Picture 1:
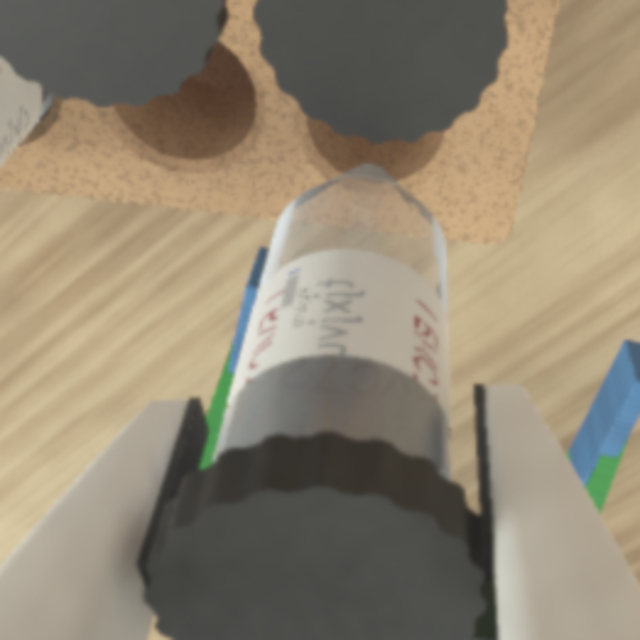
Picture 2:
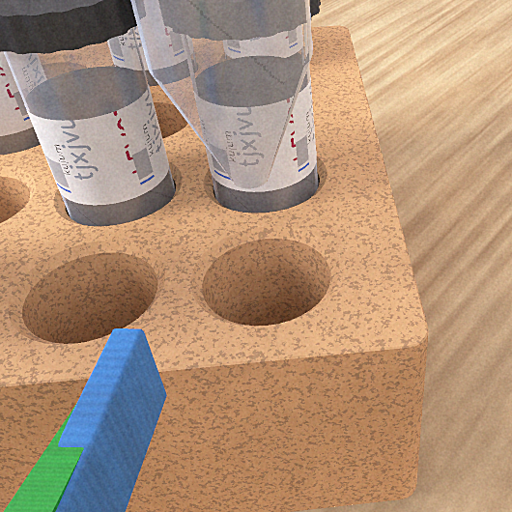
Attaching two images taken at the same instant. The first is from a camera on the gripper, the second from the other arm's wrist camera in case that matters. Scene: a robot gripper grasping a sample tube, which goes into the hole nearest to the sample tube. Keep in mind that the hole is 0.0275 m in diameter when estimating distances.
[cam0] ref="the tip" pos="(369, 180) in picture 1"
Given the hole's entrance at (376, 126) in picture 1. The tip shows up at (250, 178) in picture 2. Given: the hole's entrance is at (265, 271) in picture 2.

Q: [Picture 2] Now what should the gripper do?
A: It's lined up and straight, so push it straight in.
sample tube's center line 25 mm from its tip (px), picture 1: (360, 257)
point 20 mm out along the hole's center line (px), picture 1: (370, 173)
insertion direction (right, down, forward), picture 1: [-0.07, -0.59, 0.81]
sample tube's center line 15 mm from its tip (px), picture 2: (239, 105)
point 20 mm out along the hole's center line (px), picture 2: (253, 194)
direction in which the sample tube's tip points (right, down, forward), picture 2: [0.03, 0.75, 0.66]
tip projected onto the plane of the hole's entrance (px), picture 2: (265, 270)
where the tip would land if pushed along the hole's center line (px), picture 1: (375, 124)
